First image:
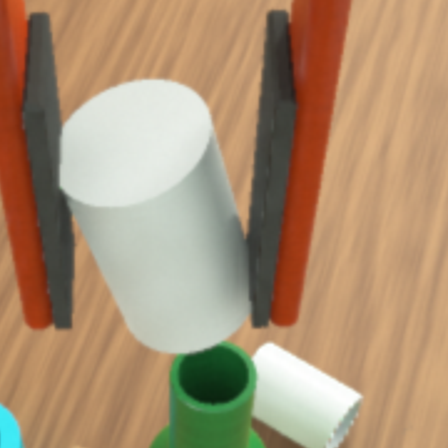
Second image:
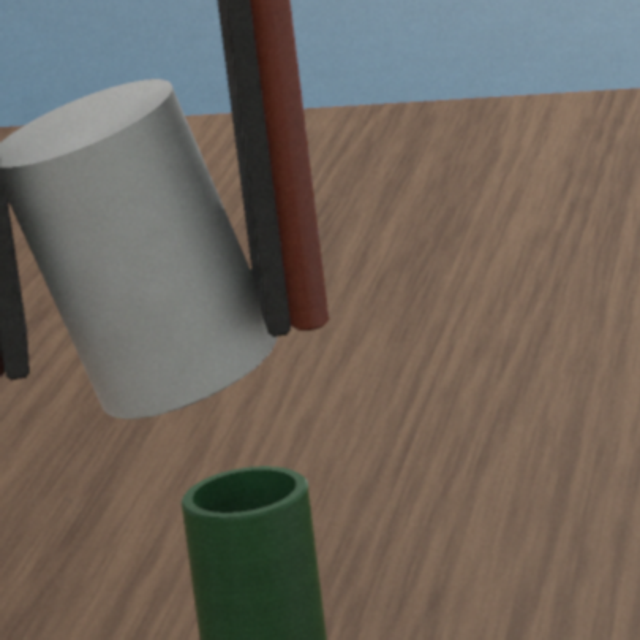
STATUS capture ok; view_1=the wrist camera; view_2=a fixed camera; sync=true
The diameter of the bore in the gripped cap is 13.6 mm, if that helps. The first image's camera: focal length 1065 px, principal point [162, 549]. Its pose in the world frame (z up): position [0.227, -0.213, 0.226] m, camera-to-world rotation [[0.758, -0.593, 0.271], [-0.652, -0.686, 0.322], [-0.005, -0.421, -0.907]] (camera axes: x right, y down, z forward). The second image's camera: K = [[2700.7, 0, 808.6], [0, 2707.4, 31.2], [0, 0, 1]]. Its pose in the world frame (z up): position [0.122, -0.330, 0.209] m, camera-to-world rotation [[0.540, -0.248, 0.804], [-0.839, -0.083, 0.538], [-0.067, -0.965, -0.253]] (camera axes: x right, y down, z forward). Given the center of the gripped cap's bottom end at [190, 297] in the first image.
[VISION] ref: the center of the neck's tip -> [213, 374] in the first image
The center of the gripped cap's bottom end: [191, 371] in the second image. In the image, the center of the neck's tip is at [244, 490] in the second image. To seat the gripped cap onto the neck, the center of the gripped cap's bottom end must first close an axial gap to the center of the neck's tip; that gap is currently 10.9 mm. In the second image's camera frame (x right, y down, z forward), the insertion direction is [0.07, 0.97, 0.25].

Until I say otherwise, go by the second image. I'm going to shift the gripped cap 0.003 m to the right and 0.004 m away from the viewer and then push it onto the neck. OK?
Not yet. That move goes the wrong way. Swing the gripped cap's back end 15° to the right, pivoting on its lower end. Shift the gripped cap 0.003 m to the right and 0.004 m toward the viewer. Then guide it straight on.
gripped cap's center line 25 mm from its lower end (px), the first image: [132, 147]
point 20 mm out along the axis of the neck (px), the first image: [219, 274]
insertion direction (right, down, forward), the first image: [0.01, 0.42, 0.91]
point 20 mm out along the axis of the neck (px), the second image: [218, 286]
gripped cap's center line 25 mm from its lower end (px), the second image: [84, 130]
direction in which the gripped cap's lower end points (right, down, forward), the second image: [0.31, 0.90, 0.31]
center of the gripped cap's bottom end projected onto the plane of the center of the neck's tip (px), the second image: [206, 480]
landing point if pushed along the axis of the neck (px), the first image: [188, 349]
